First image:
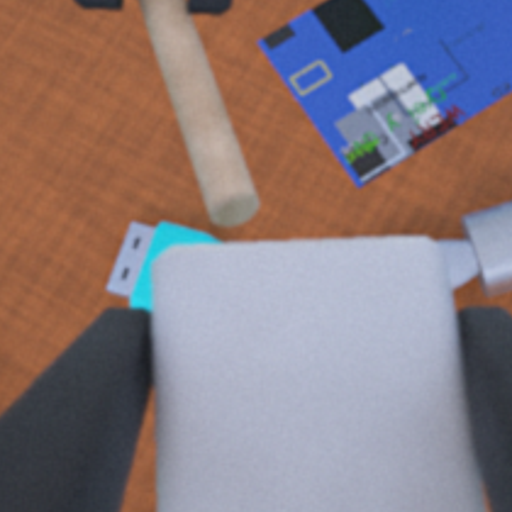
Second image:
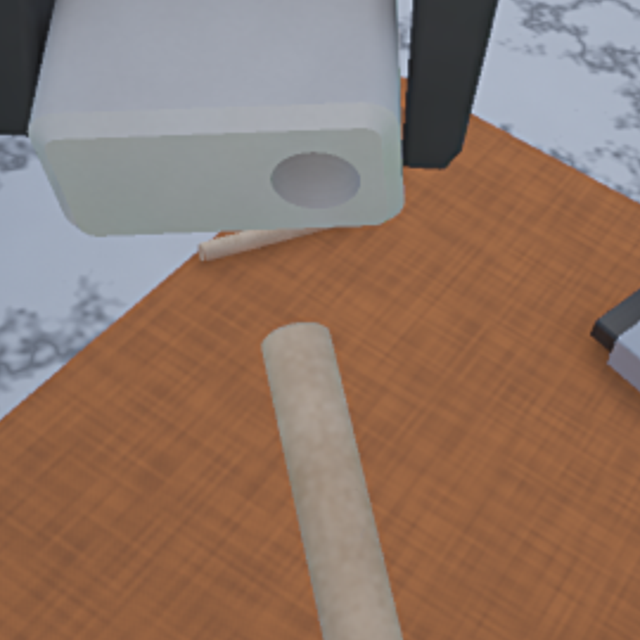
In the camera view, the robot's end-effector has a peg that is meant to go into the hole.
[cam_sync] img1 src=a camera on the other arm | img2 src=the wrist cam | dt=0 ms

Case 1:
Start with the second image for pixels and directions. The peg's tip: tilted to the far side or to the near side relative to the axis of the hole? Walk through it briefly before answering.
If it were straight, the peg would be seen about 58° from end-on
It's seen about 68° from end-on
Its tail end leans 68 - 58 = 10° to the far side, so its tip points to the near side
So: Near side
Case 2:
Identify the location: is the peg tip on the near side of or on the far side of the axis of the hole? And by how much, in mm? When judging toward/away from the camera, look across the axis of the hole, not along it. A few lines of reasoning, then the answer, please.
The second image: tip at (294, 334), hole at (315, 181)
The first image: tip at (235, 212), hole at (221, 270)
Let g be the gap along the axis, d the offset away from the second image's camera, and s the offset to the right in the second image
s ≈ -1.5 mm
In the second image it looks 13.6 mm out along the axis: 0.77 g + 0.63 d + 0.01 s = 13.6
In the first image it looks 6.6 mm out along the axis: 0.91 g - 0.4 d - 0.03 s = 6.6
Solving: g = 10.9 mm, d = 8.3 mm
So: Far side, 8.3 mm
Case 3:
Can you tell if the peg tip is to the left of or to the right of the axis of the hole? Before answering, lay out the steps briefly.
Tip at (294, 334), hole at (315, 181)
Gap along the axis ≈ 10.8 mm
Pushed straight in, it lands at (298, 236)
Its miss has a component of 16.2 px left
Scale that way ≈ 11.13 px/mm
Offset = 16.2 / 11.13 = 1.5 mm
So: Left
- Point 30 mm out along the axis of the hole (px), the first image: (209, 39)
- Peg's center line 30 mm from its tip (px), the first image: (174, 36)
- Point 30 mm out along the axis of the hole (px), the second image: (308, 496)
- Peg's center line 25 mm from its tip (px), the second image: (358, 616)
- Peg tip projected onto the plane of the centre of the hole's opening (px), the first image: (241, 298)
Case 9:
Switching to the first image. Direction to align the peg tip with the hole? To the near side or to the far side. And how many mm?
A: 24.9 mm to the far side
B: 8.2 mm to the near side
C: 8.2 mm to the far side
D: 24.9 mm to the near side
B
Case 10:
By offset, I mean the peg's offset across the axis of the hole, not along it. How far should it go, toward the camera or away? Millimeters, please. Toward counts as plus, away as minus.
+8.2 mm
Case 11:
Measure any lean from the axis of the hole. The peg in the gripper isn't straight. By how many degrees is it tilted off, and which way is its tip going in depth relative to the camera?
10°, tip toward the camera
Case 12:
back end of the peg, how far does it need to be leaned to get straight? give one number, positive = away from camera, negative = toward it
-10°
